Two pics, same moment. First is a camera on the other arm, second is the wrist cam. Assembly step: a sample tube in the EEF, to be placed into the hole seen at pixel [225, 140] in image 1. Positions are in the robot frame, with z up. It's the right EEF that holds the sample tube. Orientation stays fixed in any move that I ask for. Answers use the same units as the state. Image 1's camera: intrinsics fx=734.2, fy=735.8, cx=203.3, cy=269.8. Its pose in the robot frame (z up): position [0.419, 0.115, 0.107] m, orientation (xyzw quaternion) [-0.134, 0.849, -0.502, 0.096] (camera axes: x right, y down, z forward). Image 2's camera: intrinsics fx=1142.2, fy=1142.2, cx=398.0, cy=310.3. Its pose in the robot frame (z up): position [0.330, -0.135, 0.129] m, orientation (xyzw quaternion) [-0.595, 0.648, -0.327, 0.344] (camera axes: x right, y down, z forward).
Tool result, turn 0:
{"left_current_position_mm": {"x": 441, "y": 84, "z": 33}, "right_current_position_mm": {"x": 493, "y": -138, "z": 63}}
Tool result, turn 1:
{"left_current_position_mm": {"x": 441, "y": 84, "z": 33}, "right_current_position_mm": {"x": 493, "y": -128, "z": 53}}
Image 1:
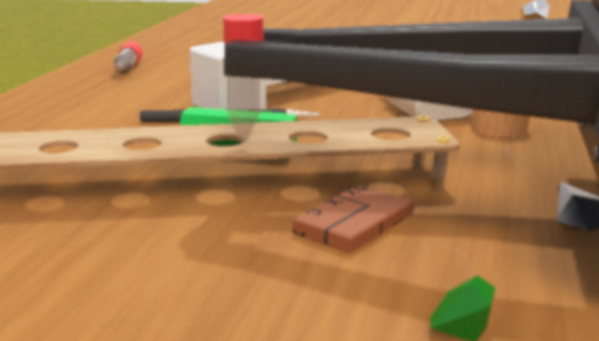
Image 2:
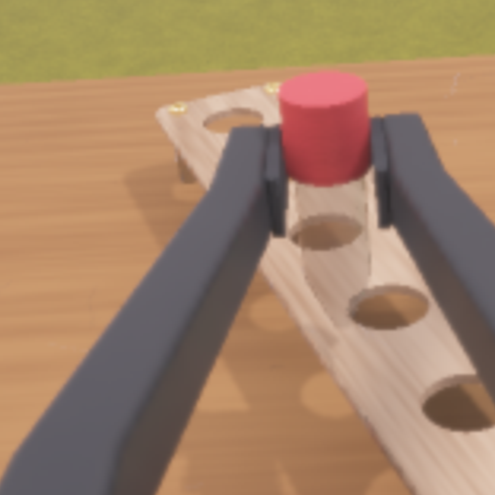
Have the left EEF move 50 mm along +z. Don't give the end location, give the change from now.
{"x": 0, "y": 0, "z": 50}

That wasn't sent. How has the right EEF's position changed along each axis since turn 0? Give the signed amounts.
{"x": 0, "y": 10, "z": -10}
